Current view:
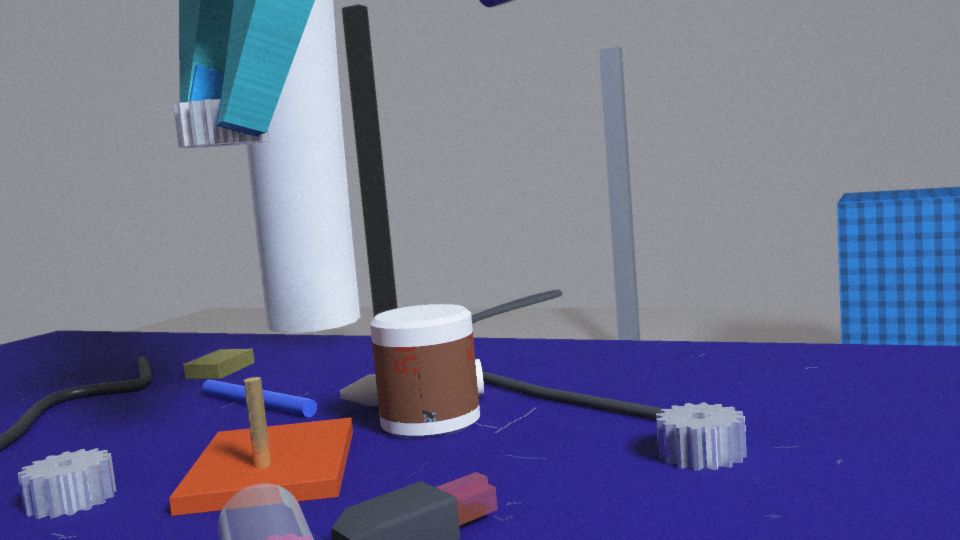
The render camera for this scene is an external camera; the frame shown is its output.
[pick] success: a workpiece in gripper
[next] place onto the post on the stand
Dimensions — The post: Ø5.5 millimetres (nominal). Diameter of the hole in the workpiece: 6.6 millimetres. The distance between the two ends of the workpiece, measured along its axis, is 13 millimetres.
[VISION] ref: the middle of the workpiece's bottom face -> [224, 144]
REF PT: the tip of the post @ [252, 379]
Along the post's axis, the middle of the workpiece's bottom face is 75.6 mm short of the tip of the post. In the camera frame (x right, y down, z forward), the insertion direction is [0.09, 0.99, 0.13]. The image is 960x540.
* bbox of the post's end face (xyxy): [243, 377, 260, 381]
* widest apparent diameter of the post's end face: 18 px
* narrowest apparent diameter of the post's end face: 4 px
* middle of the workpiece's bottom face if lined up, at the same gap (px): [223, 144]
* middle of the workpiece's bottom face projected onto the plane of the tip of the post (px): [253, 379]
